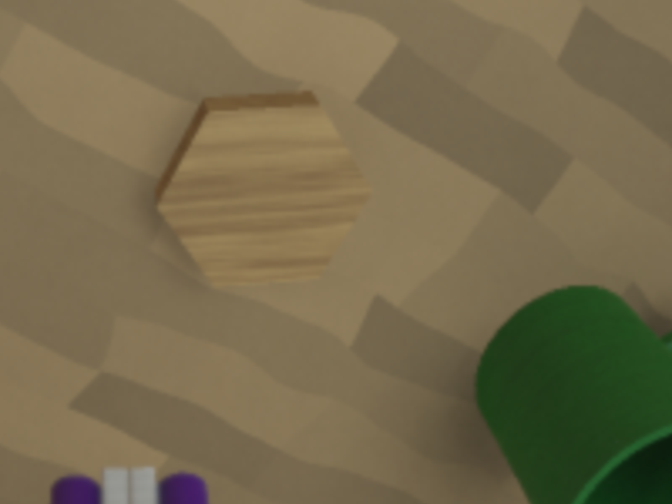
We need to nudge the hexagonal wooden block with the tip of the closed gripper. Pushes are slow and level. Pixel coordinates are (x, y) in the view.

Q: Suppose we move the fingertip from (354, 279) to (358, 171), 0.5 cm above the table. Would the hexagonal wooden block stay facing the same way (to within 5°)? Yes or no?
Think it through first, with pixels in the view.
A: In the view, it goes mostly up.
The center of mass is at (263, 190).
The push's line passes right of the center of mass.
Pushing up, right of the center of mass, turns it counterclockwise.
Answer: No
